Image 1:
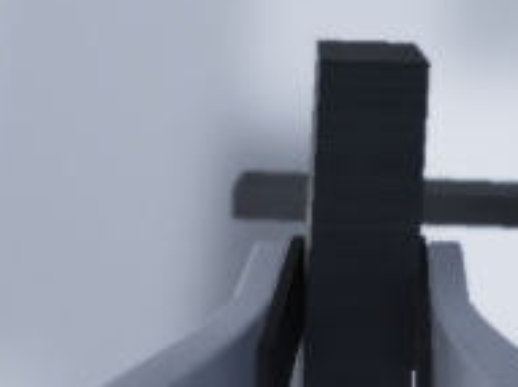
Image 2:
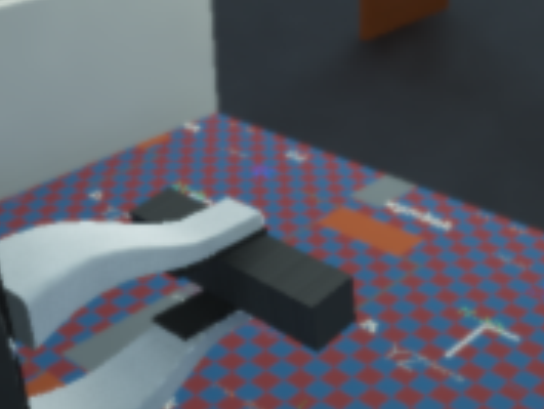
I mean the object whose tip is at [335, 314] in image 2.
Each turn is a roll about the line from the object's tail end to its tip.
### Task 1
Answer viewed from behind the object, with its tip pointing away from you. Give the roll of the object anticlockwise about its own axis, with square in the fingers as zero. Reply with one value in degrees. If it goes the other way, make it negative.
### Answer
-8
